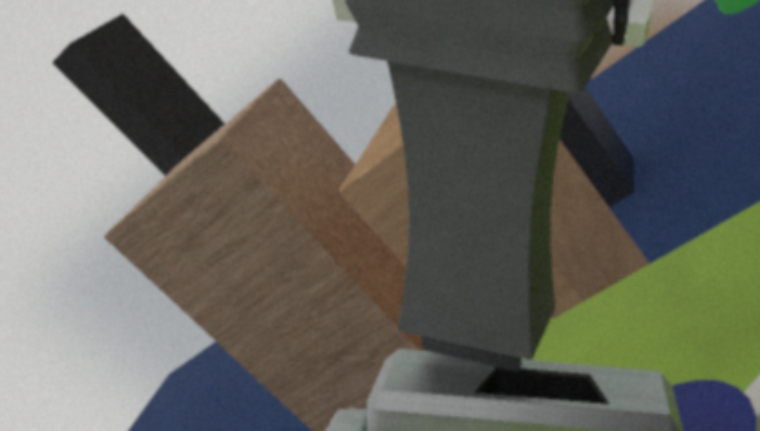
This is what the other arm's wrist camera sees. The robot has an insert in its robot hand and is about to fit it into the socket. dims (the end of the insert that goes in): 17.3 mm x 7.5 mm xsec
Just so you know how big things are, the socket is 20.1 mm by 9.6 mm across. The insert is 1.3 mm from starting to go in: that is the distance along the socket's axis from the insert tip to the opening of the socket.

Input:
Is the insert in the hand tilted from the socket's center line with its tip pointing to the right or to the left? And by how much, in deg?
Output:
right, 1 degree
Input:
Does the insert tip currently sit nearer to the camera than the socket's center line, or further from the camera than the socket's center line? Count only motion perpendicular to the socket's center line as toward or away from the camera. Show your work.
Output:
Tip at (477, 348), socket at (542, 383)
Gap along the axis ≈ 1.3 mm
Pushed straight in, it lands at (477, 355)
Its miss has a component of 22.9 px further from the camera
Scale that way ≈ 2.57 px/mm
Offset = 22.9 / 2.57 = 8.9 mm
Answer: further
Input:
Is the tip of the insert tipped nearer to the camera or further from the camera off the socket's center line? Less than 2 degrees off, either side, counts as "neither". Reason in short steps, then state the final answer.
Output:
If it were straight, the insert would be seen about 66° from end-on
It's seen about 52° from end-on
Its tail end leans 66 - 52 = 14° nearer to the camera, so its tip points further from the camera
Answer: further
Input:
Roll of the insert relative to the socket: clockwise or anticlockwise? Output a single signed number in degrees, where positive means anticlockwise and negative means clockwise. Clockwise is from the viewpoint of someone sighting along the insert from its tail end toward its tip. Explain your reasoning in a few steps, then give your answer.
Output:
Across its tip, its midline runs from (433, 338) to (523, 358)
Matched to the socket, that would run from (430, 344) to (524, 352)
So it's rolled about 13° clockwise
Answer: -13
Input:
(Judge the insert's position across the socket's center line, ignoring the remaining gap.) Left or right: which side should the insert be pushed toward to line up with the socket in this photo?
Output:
right
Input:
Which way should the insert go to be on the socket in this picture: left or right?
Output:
right
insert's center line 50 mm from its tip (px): (486, 49)
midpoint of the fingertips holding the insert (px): (489, 22)
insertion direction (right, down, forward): [-0.08, 0.89, 0.45]
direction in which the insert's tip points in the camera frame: [-0.06, 0.75, 0.65]
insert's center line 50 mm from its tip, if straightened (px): (495, 30)
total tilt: 14 degrees
